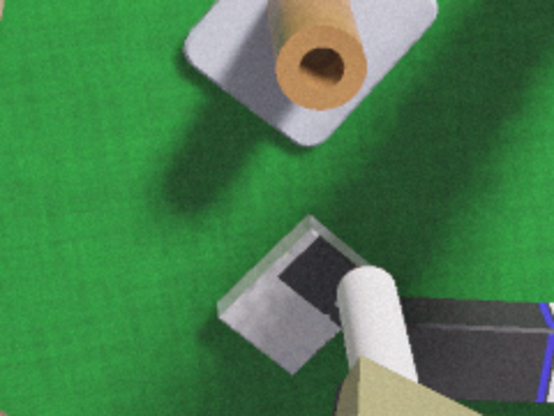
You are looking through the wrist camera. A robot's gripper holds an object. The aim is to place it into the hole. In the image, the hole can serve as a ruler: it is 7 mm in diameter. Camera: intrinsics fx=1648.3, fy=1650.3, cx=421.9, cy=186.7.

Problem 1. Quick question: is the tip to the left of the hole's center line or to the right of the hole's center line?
Left
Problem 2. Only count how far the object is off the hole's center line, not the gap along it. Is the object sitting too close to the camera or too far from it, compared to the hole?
Too close
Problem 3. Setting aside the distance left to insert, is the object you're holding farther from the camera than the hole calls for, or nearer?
Nearer
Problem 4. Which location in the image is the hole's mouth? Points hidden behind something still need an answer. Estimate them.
[321, 68]
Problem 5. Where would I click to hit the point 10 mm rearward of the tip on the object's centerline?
[375, 336]
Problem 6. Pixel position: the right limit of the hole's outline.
[344, 63]
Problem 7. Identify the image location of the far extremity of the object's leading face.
[370, 311]
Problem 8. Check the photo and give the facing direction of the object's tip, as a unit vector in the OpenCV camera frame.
[-0.13, -0.44, 0.89]
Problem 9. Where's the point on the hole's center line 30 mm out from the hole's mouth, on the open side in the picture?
[340, 149]
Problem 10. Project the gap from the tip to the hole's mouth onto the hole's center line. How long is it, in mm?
70.3 mm
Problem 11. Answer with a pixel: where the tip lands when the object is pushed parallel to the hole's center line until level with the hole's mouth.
[316, 65]
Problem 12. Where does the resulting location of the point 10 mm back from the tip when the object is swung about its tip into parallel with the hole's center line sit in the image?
[375, 335]
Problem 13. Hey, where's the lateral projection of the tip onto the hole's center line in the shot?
[373, 293]
